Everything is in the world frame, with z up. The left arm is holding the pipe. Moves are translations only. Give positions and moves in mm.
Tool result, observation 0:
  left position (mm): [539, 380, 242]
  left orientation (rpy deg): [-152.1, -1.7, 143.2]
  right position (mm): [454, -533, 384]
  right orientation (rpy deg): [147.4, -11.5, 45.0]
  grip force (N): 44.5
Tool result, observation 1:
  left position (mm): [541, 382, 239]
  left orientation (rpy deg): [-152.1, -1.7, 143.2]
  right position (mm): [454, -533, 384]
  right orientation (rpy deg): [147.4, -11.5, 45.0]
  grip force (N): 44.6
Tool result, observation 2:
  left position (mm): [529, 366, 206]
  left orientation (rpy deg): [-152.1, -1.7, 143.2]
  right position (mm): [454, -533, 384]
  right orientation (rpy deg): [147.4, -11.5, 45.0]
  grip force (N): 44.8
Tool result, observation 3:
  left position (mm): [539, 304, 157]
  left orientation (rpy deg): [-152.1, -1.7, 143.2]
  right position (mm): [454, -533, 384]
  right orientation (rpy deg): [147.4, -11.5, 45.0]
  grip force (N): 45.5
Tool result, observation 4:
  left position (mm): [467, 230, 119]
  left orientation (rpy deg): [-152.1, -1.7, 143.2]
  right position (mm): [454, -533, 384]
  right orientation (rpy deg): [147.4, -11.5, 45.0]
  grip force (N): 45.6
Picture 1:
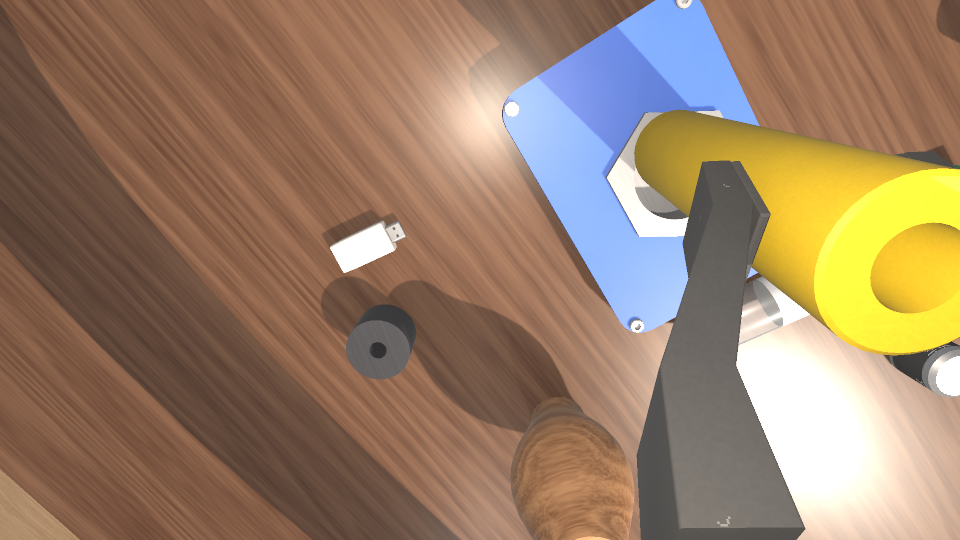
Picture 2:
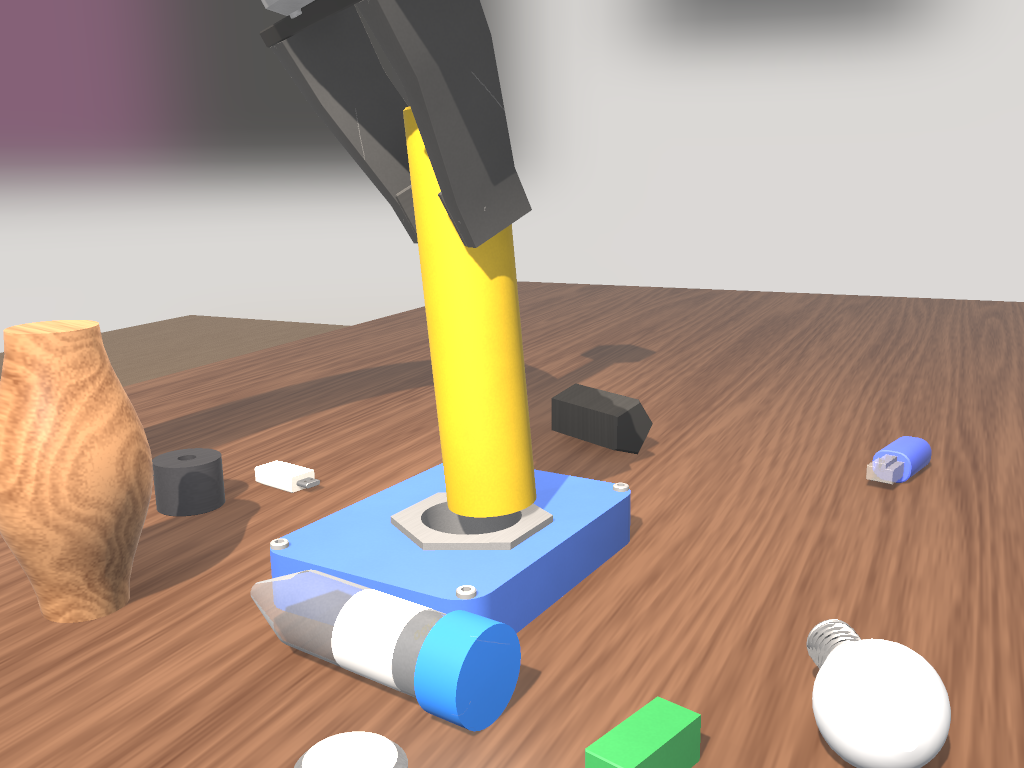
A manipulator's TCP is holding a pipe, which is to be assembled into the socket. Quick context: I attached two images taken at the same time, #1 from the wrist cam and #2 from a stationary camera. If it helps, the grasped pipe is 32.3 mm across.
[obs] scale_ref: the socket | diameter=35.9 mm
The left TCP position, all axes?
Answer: [467, 230, 119]
